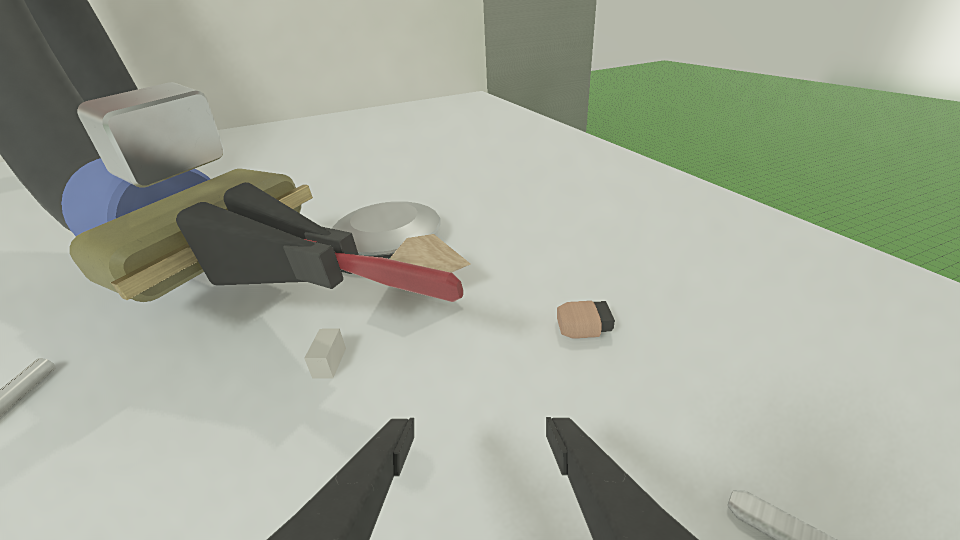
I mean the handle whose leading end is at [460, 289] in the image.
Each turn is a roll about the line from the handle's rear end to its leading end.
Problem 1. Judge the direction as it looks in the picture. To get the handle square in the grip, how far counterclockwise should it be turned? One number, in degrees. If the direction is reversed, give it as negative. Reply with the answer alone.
-7

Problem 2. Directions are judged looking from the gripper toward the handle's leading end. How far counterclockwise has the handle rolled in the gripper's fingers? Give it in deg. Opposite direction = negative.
-7

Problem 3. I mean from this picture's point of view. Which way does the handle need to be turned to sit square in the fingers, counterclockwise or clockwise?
Clockwise
